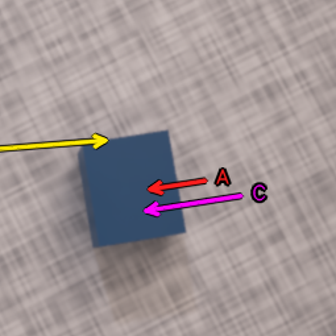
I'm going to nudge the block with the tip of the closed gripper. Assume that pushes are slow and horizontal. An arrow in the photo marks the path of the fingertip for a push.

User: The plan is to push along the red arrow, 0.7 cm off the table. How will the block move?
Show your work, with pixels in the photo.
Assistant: The push goes from (204, 180) to (150, 189).
In the photo, it goes mostly left.
The center of mass is at (129, 191).
The push's line passes through the center of mass.
Pushing left, through the center of mass, slides it with almost no turn.
Answer: It slides along with almost no turn.
